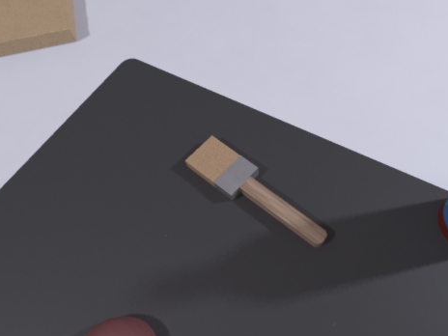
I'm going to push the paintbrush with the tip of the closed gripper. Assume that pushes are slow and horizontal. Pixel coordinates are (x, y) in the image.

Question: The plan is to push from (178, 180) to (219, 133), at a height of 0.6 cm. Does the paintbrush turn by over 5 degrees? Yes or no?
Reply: Yes
